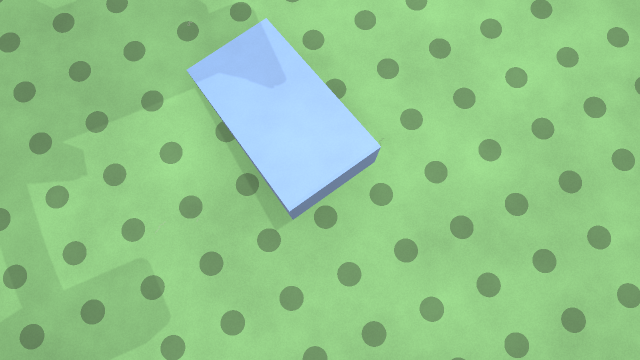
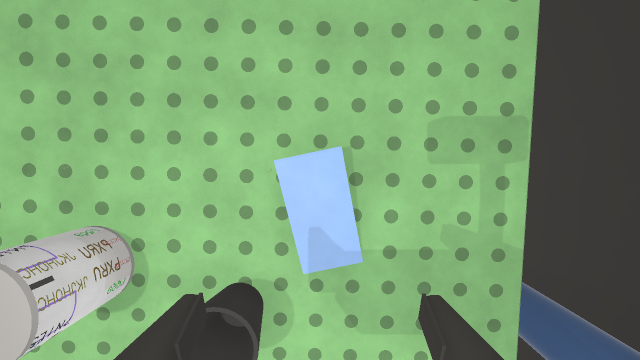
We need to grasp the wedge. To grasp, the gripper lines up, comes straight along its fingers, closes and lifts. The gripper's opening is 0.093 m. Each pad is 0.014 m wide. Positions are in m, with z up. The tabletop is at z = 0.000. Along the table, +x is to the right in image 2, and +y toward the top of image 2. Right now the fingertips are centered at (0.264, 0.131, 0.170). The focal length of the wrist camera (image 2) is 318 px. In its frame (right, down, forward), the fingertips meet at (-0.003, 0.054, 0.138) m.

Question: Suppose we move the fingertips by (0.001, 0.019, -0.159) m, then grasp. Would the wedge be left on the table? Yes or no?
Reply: No
